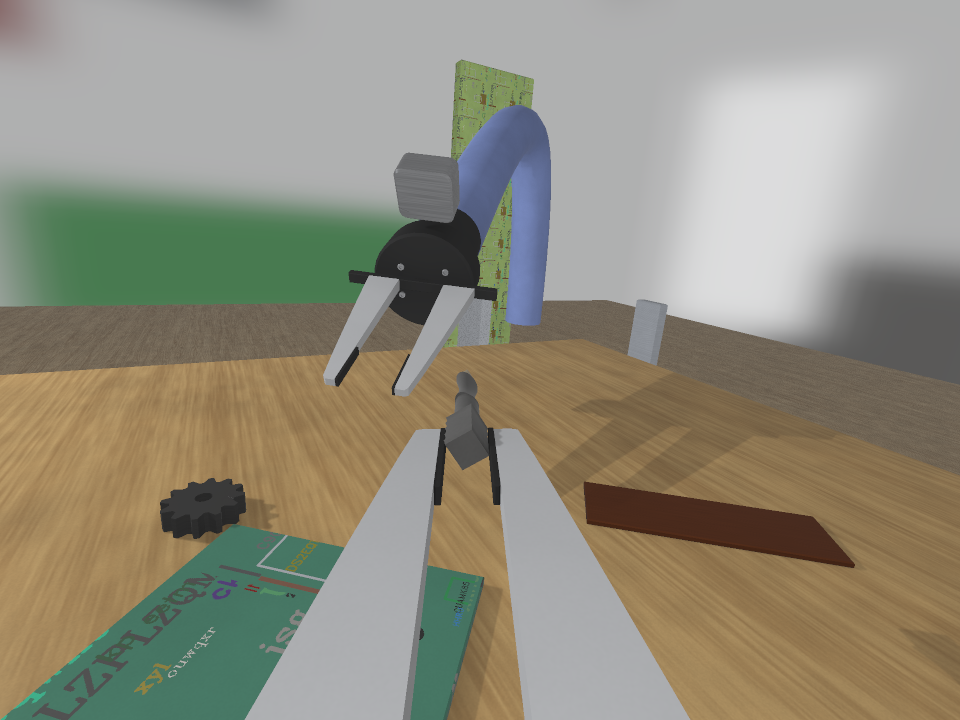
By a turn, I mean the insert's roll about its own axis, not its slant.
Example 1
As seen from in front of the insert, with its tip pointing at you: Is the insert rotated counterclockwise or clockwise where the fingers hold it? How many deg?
Clockwise, 31°

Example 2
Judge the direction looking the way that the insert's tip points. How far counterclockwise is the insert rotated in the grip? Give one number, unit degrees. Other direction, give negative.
31

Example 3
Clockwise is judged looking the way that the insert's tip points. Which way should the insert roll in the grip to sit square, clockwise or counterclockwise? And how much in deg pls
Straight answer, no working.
Clockwise, 31°
